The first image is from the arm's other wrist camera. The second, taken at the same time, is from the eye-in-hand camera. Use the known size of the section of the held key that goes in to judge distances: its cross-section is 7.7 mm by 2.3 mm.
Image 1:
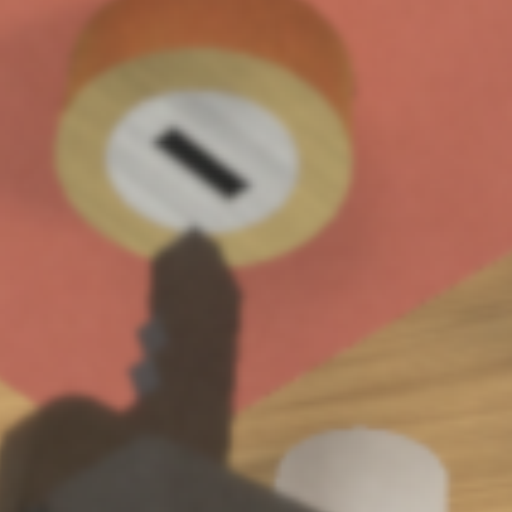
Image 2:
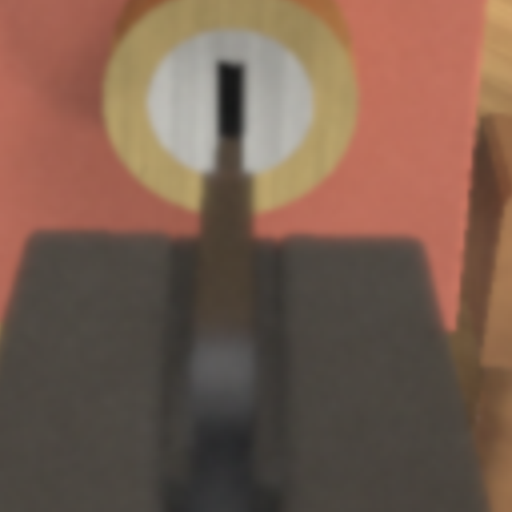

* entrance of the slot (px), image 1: (201, 163)
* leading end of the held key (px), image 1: (194, 240)
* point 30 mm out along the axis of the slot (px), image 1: (167, 492)
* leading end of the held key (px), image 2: (229, 151)
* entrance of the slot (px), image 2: (230, 104)
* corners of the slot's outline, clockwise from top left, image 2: (216, 60), (246, 61), (244, 147), (215, 146)
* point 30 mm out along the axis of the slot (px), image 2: (226, 311)
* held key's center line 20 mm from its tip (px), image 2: (226, 293)
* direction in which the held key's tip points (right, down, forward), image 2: [-0.01, -0.45, 0.89]
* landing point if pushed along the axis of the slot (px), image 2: (230, 105)
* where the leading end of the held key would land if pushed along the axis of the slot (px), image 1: (202, 164)
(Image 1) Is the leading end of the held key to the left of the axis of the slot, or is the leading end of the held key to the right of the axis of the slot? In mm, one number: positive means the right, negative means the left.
0
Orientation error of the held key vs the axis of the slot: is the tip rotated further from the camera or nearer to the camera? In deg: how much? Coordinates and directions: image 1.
0°
